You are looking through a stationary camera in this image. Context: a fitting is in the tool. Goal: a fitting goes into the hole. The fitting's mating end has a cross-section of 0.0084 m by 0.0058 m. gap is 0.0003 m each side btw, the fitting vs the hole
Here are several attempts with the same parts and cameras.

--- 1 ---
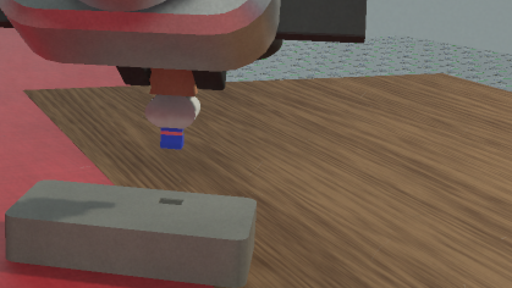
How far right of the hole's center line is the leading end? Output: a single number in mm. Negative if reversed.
0.0
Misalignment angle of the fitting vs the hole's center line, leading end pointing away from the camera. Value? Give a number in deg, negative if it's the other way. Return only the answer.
0
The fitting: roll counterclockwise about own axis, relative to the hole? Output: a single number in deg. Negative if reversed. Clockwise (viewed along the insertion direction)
0
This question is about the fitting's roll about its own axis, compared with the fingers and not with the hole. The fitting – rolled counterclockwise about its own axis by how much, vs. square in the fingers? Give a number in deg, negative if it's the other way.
0
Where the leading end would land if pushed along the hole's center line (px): (170, 201)
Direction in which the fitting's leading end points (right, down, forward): [-0.01, 0.98, 0.19]

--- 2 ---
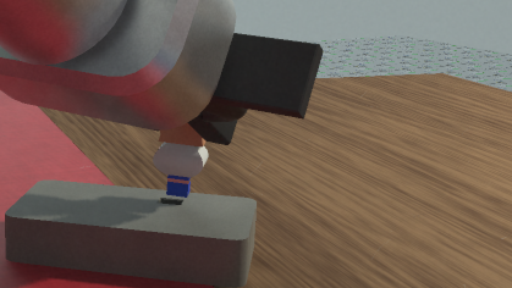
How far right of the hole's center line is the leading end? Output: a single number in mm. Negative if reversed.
+2.9
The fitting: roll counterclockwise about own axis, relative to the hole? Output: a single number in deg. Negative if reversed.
0
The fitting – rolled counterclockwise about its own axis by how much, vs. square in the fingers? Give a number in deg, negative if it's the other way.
+18
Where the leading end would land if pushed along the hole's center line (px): (177, 201)
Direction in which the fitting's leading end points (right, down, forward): [-0.05, 0.98, 0.19]

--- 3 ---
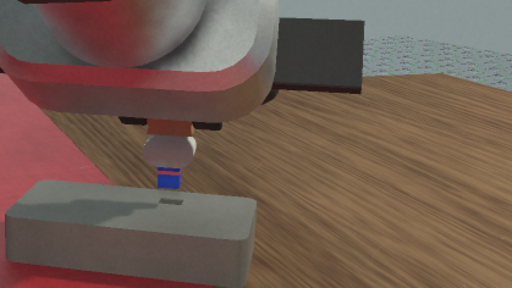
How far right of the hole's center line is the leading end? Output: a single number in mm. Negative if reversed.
-0.8
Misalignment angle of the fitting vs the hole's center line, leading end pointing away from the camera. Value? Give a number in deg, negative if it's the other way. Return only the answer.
0
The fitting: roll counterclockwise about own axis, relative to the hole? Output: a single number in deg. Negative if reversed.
+4
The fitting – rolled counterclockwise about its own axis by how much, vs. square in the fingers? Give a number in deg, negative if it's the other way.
+4
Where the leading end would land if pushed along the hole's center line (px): (168, 204)
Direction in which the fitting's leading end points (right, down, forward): [-0.01, 0.98, 0.19]

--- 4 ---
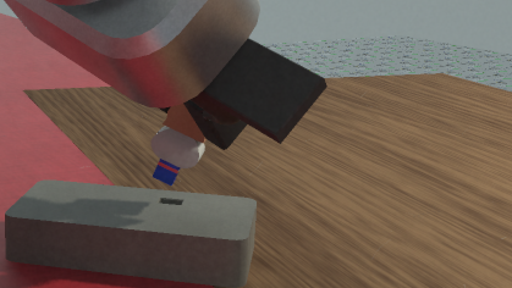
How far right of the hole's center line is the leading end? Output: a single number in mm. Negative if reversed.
-3.1
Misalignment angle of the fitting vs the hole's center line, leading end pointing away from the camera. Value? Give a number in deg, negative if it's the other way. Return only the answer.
+3
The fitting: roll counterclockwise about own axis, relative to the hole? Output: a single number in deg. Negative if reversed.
-2
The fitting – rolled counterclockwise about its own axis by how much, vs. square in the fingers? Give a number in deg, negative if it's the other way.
+28
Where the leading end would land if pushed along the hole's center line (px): (162, 202)
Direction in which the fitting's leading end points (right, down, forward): [-0.36, 0.90, 0.26]

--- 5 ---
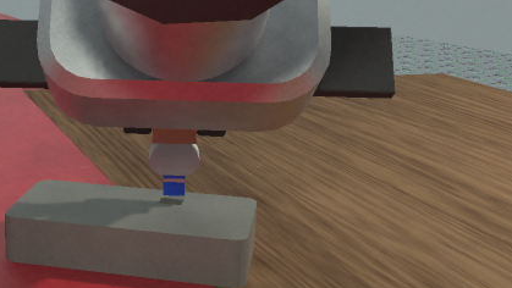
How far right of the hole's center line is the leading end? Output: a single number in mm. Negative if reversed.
+1.2
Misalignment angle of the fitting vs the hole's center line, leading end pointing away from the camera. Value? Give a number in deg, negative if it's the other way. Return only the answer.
+1
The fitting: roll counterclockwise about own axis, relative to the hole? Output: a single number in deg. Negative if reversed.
+10
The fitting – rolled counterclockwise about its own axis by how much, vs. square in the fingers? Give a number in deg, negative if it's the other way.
0
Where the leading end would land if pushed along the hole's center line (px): (173, 202)
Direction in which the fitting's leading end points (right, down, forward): [0.01, 0.98, 0.21]

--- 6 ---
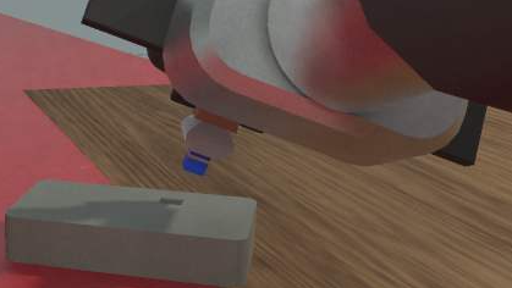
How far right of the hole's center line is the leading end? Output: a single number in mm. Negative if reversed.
+8.1
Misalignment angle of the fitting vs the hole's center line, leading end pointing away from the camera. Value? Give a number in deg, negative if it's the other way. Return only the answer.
+4
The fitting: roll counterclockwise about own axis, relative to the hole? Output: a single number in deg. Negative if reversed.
+15
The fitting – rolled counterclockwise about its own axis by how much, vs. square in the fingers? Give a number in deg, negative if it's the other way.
0
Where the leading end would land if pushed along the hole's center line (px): (191, 202)
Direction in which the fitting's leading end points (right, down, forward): [-0.35, 0.89, 0.28]

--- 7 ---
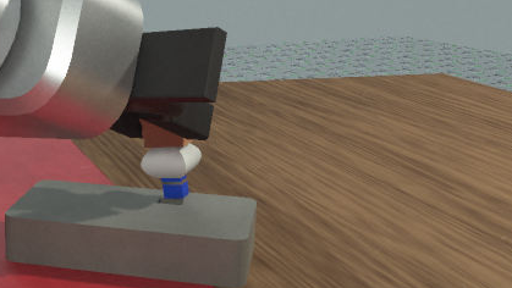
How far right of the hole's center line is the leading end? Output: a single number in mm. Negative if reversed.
+2.5
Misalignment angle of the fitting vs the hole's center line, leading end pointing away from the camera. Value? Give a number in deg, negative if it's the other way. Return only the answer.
-1
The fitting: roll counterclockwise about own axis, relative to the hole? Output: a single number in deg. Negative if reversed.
-15
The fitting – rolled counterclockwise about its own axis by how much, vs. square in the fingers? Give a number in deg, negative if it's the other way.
+12
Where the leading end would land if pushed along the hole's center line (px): (176, 198)
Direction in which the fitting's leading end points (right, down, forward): [0.17, 0.98, 0.14]

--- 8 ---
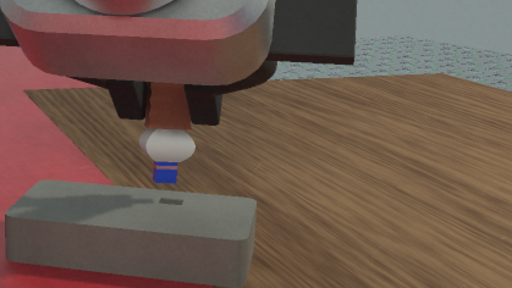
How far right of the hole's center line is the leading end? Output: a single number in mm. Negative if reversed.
-2.5
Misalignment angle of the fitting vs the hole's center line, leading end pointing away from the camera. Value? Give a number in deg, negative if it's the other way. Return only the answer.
-7
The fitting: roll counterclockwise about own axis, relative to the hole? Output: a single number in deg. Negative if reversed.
+21
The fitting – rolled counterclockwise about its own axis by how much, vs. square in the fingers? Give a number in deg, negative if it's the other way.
+21
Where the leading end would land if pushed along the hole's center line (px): (164, 200)
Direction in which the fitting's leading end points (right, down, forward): [-0.05, 1.00, 0.06]
